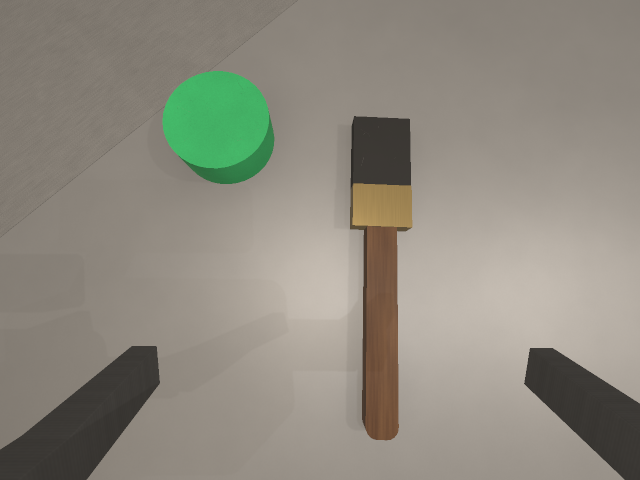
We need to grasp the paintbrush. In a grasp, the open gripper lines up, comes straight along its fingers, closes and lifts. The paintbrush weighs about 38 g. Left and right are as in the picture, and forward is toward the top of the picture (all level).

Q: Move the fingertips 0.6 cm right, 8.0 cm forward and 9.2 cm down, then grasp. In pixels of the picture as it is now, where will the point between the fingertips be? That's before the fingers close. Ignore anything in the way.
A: (337, 192)

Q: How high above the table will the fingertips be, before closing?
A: 1.0 cm

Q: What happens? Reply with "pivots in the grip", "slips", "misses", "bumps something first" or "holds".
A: holds

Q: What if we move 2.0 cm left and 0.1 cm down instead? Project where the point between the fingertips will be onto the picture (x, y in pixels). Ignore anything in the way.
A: (273, 365)

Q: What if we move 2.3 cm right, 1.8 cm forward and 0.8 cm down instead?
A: (413, 299)

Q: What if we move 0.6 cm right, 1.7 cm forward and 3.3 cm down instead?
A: (352, 300)

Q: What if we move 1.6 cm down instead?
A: (340, 353)
